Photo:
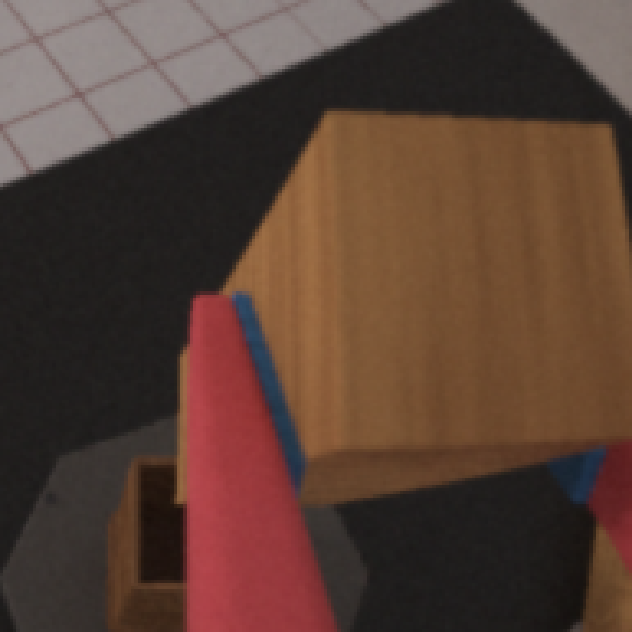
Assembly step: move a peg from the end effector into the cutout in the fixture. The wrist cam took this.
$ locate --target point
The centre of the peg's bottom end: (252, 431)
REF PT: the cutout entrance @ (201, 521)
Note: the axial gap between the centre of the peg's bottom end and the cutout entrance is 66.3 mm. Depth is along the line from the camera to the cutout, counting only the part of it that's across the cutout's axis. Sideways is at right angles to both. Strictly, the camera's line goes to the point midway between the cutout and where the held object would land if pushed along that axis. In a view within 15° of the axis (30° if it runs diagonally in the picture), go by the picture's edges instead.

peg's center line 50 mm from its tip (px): (308, 397)

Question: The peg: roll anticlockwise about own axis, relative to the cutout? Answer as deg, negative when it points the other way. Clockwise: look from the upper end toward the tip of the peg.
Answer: -2

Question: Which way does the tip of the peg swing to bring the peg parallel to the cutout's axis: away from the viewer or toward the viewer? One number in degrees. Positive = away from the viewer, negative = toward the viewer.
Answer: -15

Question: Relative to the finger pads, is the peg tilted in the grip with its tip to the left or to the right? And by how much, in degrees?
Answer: right, 1 degree
